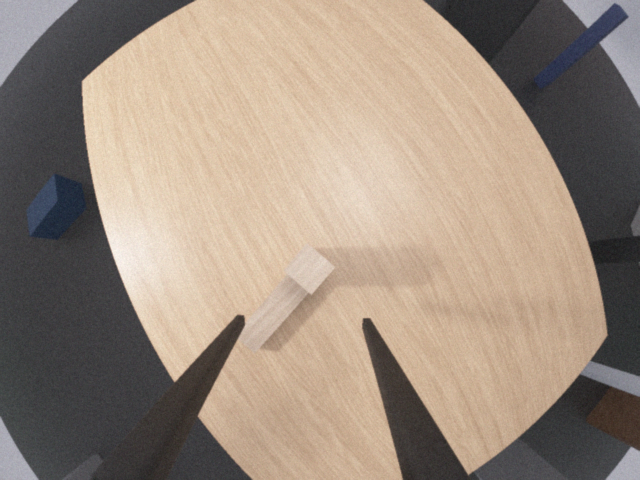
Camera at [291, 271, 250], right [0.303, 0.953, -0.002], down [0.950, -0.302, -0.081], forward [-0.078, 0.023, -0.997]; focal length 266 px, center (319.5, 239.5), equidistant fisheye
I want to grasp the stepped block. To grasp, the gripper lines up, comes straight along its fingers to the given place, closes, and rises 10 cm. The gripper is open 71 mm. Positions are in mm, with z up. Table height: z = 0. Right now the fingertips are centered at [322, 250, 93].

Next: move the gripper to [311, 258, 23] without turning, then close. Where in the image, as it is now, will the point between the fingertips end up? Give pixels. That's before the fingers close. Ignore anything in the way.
[312, 288]

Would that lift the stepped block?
No

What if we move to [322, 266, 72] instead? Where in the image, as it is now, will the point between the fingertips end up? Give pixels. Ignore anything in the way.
[327, 308]

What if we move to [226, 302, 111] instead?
[337, 136]

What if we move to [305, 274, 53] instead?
[330, 278]

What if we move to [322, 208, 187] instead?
[155, 416]

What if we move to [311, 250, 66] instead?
[300, 298]

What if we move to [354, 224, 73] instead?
[283, 367]

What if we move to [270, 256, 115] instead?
[280, 232]

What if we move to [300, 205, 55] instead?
[239, 299]
